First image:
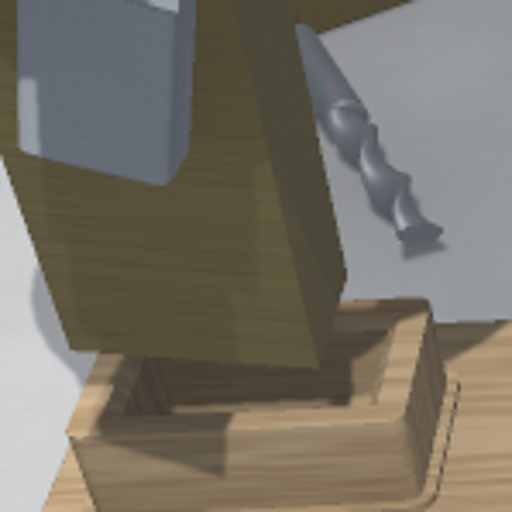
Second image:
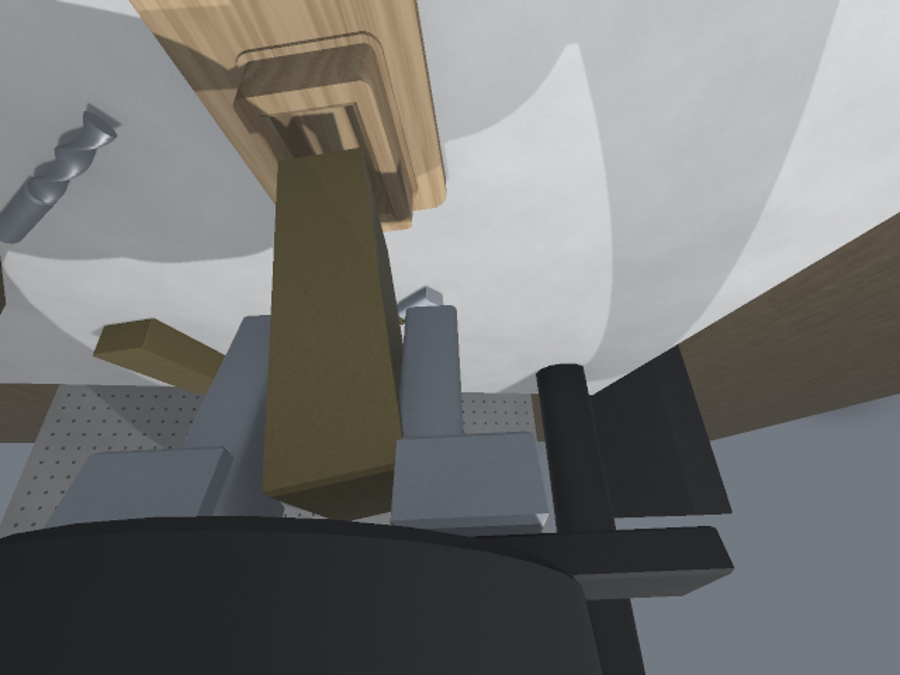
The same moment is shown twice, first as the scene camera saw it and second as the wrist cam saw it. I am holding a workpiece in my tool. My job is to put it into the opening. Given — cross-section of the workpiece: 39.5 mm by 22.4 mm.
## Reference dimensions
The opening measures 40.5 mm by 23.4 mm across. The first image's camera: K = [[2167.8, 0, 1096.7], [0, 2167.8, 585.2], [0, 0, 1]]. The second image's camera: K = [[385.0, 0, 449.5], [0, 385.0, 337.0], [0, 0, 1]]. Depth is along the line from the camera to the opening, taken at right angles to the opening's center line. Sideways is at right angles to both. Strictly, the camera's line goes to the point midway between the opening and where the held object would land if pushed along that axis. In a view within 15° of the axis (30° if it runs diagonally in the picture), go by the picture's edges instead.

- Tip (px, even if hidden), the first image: [213, 316]
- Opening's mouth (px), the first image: [255, 364]
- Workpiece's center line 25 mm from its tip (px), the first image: [181, 201]
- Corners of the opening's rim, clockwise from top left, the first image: [148, 330], [386, 320], [366, 398], [116, 410]
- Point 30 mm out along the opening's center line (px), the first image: [209, 211]
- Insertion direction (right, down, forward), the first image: [-0.01, 0.75, 0.66]
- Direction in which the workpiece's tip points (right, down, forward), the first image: [-0.11, 0.63, 0.77]
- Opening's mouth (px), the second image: [338, 176]
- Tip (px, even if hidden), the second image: [340, 210]
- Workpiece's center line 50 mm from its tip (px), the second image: [351, 344]
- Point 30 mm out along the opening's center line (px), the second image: [328, 252]
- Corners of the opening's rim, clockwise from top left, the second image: [268, 122], [351, 109], [390, 217], [328, 224]
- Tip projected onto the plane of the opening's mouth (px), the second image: [343, 187]
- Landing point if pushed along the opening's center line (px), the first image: [228, 365]
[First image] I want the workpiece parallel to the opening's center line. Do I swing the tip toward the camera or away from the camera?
Toward
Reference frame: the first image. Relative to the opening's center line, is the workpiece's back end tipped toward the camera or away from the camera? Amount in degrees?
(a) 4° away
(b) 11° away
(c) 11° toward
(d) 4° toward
c
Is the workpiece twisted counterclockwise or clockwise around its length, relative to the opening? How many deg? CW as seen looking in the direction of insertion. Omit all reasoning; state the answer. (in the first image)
Clockwise, 5°
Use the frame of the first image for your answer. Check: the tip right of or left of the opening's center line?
Left
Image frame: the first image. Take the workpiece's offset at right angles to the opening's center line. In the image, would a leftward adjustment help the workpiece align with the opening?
No
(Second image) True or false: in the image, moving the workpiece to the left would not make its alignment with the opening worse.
True
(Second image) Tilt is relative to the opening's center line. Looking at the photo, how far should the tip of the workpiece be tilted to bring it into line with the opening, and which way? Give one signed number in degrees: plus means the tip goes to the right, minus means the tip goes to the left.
7°
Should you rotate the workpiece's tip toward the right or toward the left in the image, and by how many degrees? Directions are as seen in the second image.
Toward the right, 7°
